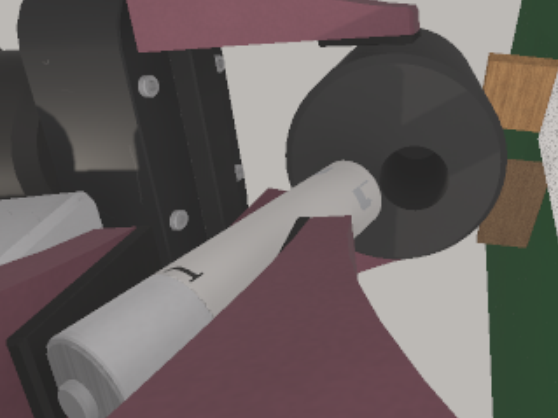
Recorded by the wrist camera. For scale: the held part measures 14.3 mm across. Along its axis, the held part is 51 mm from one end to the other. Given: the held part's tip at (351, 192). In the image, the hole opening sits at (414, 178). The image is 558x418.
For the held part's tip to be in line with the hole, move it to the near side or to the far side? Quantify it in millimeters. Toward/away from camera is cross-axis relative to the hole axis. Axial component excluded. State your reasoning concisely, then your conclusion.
Tip at (351, 192), hole at (414, 178)
Gap along the axis ≈ 3.7 mm
Pushed straight in, it lands at (354, 184)
Its miss has a component of 16.3 px to the far side
Scale that way ≈ 4.33 px/mm
Offset = 16.3 / 4.33 = 3.8 mm
=> 3.8 mm to the near side

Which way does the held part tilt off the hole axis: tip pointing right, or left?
Right

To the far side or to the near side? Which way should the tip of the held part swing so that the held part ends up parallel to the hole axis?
Far side
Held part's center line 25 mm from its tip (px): (261, 261)
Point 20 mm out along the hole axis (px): (412, 229)
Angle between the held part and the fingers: 24°
